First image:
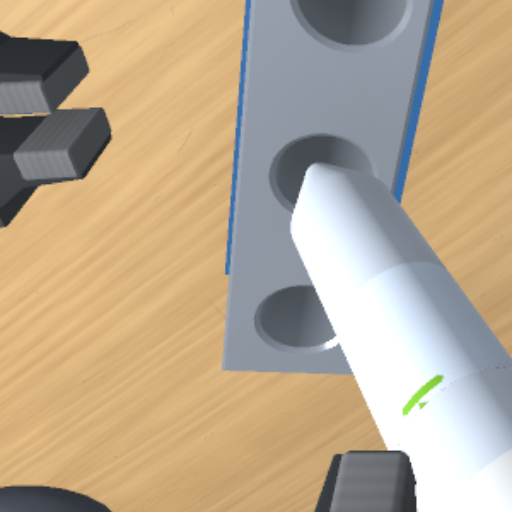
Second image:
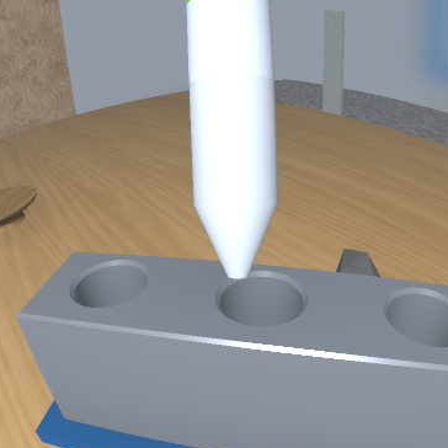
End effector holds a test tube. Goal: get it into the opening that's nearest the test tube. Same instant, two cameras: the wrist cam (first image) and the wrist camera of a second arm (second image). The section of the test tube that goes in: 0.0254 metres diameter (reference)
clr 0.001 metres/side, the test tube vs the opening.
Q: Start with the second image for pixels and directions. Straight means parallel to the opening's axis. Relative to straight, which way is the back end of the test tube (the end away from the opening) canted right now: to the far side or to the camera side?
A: Far side
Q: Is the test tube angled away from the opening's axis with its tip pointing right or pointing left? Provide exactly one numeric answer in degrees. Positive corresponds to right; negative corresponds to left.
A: 0
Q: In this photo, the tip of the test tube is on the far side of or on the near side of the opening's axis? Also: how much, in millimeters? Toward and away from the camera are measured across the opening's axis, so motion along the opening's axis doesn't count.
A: Near side, 0.7 mm
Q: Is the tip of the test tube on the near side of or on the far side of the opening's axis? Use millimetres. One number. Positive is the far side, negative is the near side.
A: -0.7
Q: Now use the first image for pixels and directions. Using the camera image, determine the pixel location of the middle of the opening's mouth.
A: (325, 179)
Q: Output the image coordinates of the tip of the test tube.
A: (317, 172)
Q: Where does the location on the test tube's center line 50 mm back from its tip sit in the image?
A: (383, 284)
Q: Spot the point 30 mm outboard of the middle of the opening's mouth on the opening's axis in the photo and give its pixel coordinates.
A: (314, 244)
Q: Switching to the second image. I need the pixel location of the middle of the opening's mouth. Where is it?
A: (261, 296)
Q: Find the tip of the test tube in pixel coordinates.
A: (237, 276)
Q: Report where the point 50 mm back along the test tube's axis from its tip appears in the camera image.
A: (233, 115)
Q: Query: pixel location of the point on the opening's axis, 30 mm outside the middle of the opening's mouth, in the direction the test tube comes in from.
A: (261, 212)
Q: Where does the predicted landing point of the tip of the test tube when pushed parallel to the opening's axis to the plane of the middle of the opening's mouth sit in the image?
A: (238, 297)
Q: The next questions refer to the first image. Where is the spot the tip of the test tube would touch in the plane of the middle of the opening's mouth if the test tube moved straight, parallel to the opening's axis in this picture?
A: (320, 157)
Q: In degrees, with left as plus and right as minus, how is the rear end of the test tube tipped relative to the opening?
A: -20°
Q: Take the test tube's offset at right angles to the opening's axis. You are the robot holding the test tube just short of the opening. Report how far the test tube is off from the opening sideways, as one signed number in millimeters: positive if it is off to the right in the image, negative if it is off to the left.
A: -2.2 mm
